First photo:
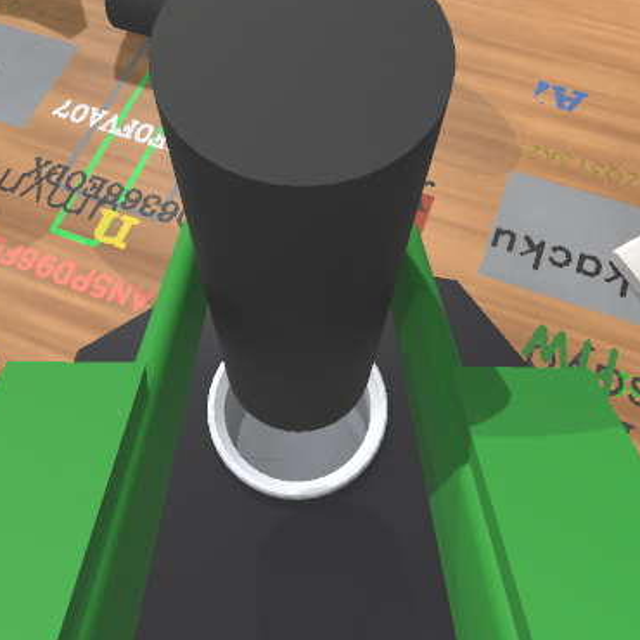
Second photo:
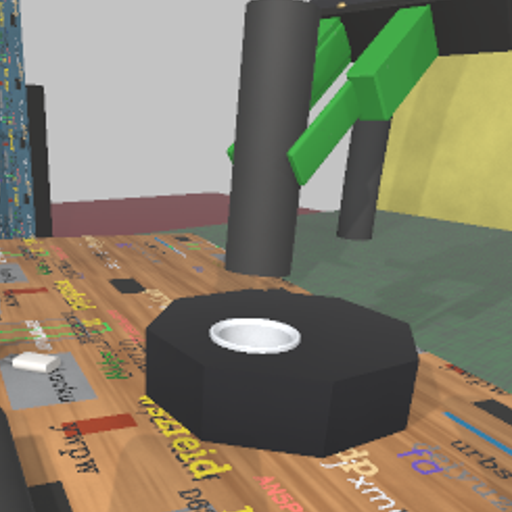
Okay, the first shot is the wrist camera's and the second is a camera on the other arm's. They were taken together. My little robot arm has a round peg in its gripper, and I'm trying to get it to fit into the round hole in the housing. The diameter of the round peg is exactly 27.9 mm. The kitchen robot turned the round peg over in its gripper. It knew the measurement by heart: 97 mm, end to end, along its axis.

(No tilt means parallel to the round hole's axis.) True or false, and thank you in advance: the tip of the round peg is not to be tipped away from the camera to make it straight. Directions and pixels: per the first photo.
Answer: True
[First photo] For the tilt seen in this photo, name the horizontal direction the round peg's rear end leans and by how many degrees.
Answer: Right, 2°
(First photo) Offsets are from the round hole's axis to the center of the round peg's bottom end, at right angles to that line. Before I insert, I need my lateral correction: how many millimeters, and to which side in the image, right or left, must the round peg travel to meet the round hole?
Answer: 1.4 mm, left
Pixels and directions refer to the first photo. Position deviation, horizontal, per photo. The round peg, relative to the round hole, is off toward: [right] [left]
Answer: Right
